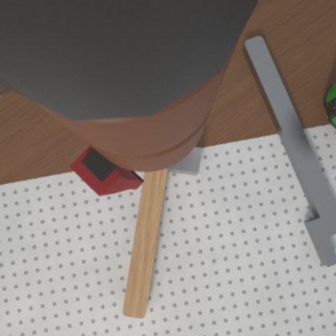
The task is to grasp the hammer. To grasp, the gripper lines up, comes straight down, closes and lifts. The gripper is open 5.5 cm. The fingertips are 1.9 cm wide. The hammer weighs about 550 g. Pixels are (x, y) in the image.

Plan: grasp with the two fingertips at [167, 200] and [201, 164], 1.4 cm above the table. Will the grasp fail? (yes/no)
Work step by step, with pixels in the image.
Way in: a finger hits the hammer at [197, 155].
Answer: yes
